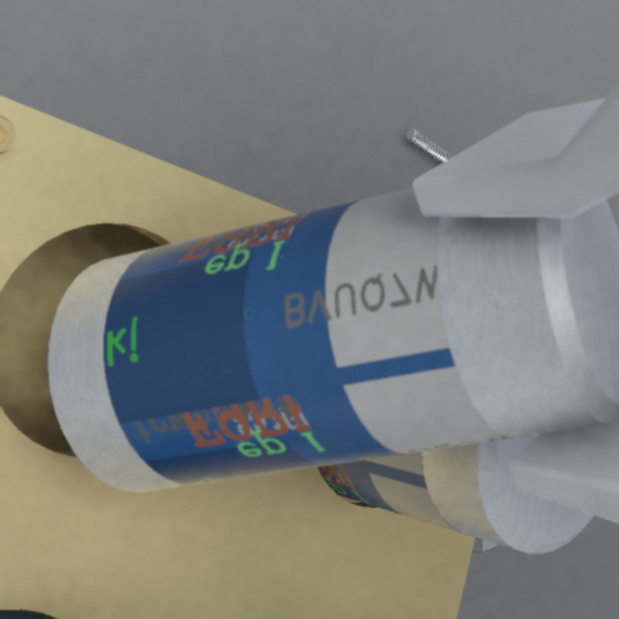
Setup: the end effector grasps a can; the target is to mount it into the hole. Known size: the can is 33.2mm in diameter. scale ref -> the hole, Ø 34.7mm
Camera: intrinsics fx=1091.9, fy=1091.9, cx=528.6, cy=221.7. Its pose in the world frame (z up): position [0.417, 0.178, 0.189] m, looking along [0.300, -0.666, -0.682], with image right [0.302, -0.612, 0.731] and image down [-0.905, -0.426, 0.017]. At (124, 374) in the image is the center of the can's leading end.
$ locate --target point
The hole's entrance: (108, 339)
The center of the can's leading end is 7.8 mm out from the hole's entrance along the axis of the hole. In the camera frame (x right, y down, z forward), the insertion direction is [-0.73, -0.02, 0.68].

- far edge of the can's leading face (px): (189, 398)
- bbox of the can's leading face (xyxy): [47, 274, 189, 478]
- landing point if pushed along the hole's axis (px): (99, 368)
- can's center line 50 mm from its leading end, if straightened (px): (340, 425)
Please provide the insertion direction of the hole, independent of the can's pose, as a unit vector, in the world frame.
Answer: [0.00, 0.00, -1.00]
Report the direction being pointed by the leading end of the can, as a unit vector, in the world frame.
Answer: [-0.36, 0.27, -0.89]
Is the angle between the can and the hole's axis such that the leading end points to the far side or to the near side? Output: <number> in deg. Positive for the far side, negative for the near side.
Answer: -20
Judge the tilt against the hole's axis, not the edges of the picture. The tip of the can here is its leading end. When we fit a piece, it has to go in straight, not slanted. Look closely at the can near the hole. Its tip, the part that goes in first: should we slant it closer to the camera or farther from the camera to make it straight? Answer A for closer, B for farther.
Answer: B
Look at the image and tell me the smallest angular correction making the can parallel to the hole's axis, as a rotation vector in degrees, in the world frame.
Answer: [-16, -22, 0]
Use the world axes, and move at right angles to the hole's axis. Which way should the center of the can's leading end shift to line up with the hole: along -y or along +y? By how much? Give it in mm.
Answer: +y, 0.6 mm
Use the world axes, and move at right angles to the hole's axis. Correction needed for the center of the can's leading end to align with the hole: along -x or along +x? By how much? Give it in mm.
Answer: +x, 4.3 mm
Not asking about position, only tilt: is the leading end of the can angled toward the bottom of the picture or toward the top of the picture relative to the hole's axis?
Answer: down
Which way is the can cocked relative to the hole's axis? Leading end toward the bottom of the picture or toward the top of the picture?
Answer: down
